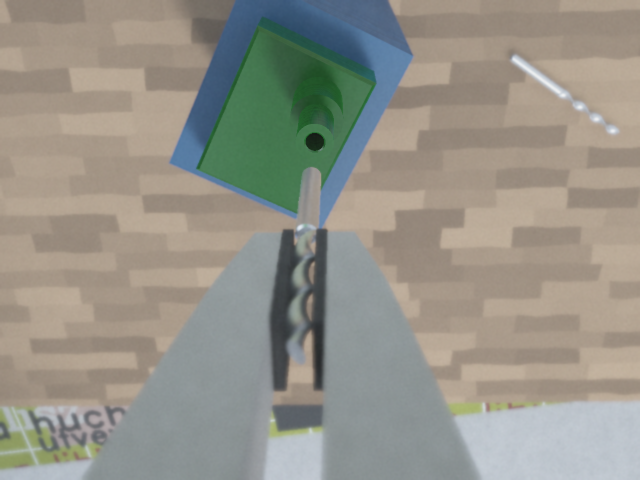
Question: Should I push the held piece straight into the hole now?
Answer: Yes. It's lined up and straight, so guide it straight in.

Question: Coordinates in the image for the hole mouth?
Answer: (314, 142)

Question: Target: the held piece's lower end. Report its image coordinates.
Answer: (311, 175)

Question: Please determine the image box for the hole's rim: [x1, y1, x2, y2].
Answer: [305, 133, 324, 151]

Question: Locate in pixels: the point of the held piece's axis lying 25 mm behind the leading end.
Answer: (306, 238)

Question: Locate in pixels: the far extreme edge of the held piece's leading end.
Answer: (310, 184)

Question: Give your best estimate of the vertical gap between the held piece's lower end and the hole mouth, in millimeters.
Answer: 18.4

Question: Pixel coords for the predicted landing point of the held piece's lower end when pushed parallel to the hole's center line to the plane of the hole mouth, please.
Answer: (314, 141)
